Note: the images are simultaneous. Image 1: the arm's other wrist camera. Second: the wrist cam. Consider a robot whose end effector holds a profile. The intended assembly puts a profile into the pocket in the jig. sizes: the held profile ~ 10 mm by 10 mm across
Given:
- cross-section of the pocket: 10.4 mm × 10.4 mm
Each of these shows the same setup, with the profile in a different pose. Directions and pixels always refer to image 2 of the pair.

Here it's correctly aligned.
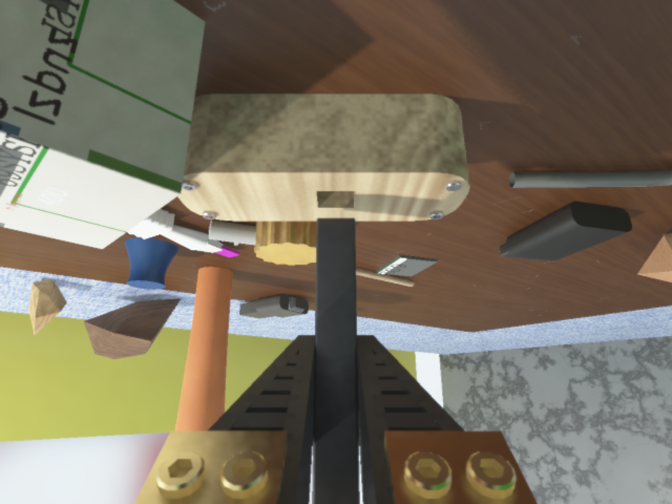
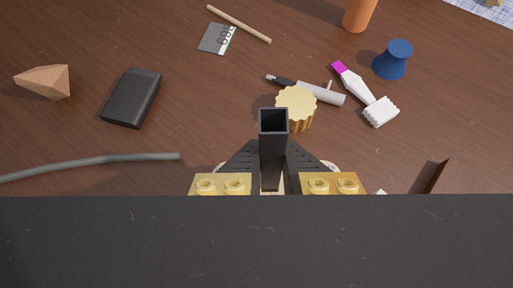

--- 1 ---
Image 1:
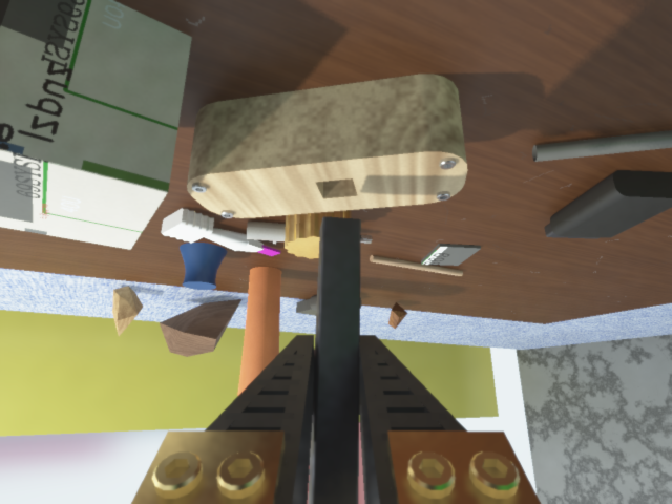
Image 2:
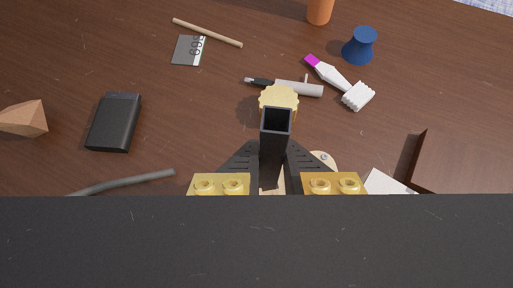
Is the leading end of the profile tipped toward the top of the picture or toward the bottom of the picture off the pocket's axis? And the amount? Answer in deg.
Down, 0.4°

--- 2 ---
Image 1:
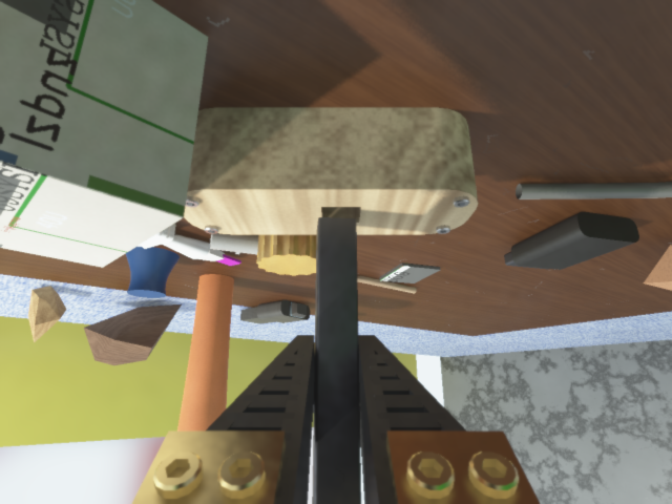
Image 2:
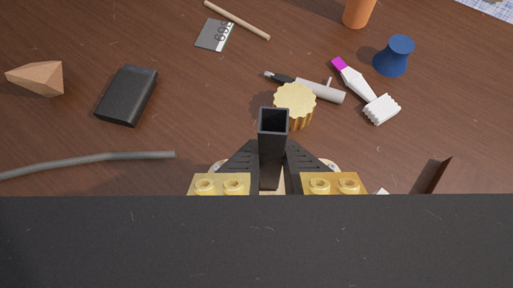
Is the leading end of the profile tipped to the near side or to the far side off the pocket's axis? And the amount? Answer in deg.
0.0°

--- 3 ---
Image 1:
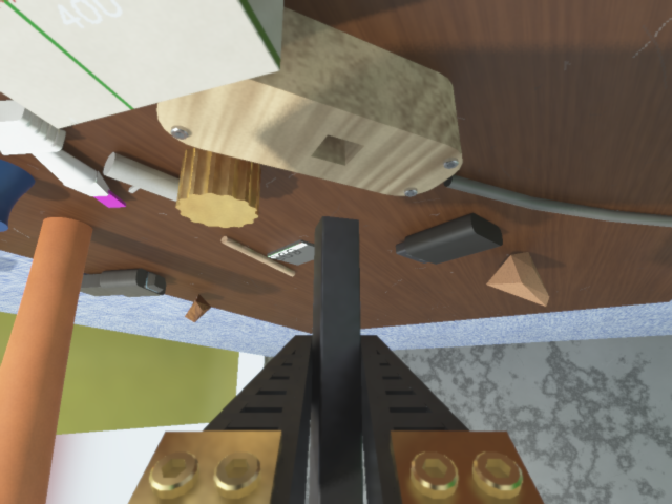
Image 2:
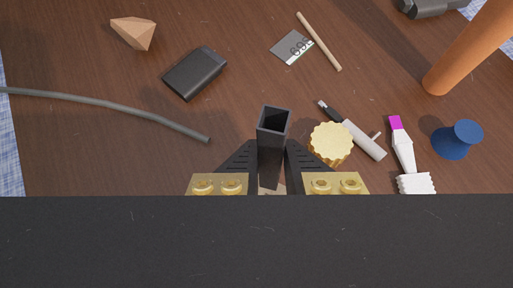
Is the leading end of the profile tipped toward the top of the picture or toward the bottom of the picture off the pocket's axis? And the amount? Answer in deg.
Down, 1.5°
